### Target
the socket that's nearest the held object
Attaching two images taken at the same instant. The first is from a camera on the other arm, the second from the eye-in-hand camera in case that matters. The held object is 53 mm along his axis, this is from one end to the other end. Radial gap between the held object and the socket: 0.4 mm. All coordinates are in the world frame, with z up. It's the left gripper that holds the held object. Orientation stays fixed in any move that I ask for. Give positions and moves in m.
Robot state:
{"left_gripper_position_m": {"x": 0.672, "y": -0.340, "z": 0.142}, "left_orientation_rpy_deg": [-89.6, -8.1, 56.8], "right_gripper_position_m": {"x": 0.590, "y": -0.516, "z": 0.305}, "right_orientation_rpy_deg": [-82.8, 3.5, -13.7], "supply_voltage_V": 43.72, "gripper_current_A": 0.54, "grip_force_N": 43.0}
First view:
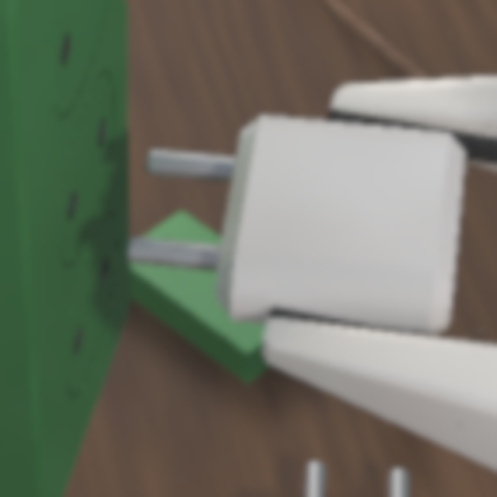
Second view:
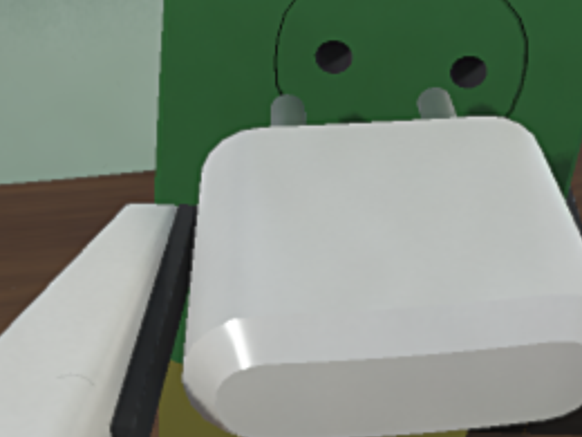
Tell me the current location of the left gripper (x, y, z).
{"x": 0.672, "y": -0.340, "z": 0.142}
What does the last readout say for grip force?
43.0 N
